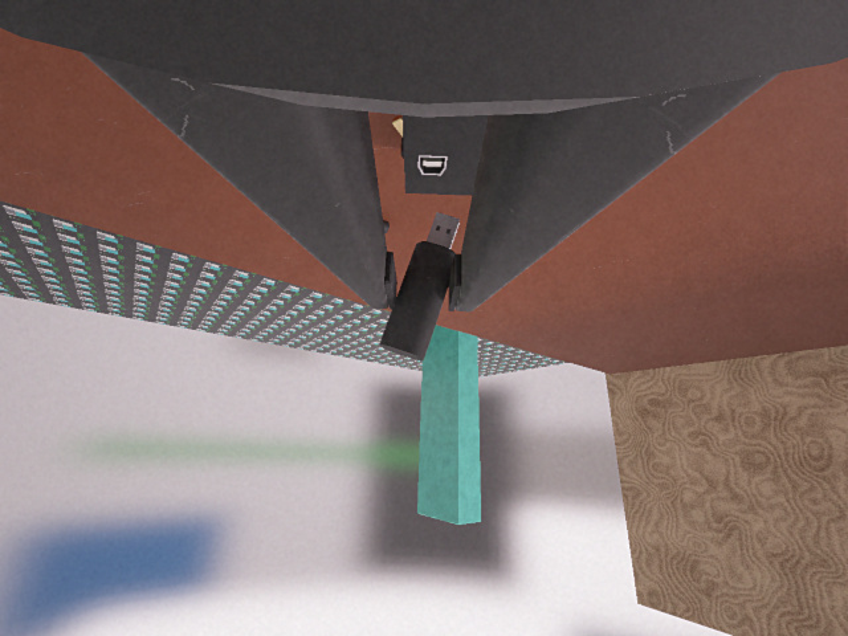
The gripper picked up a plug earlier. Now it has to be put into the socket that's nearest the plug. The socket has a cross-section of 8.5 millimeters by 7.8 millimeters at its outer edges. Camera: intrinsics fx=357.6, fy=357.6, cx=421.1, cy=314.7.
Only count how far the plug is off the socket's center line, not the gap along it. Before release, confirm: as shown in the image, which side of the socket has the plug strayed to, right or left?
Right
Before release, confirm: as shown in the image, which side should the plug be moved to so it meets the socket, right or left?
Left
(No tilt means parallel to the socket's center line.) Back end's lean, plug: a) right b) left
b
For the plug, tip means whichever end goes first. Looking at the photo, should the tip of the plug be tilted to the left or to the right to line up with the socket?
To the left.
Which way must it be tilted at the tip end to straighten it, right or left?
left
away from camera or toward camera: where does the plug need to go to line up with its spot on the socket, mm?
toward camera, 4 mm
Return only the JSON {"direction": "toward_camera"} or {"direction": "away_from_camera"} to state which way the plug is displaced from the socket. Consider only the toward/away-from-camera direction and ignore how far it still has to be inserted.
{"direction": "away_from_camera"}
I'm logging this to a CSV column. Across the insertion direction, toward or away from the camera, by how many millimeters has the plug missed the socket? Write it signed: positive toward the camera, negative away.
-4
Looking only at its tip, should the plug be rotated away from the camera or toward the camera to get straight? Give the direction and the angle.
Away from the camera, 4.4°
